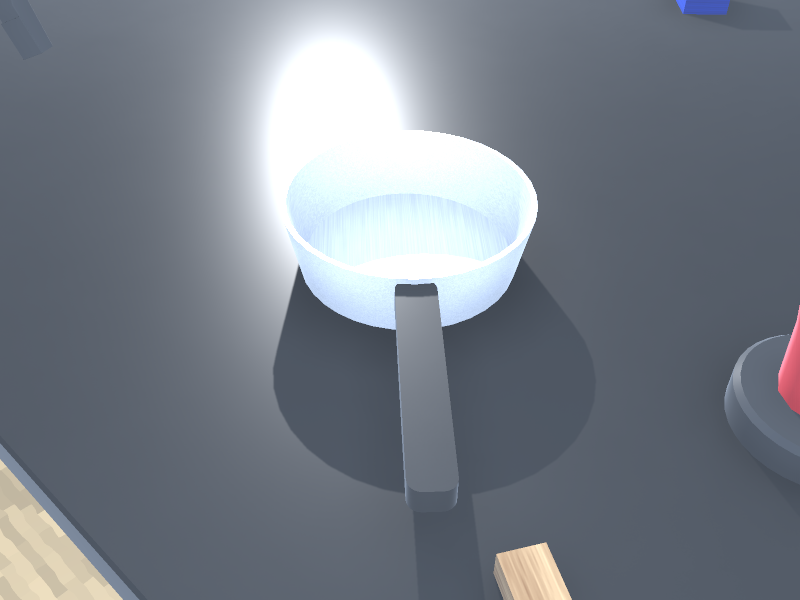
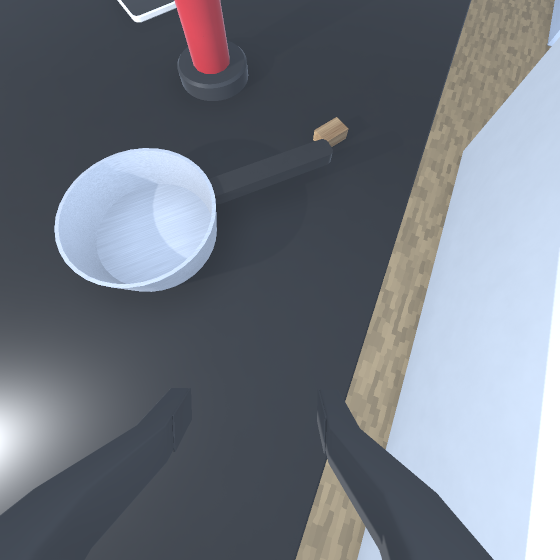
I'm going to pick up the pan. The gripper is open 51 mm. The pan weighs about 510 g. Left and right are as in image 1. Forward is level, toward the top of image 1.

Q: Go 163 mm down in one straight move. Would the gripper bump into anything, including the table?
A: Yes.
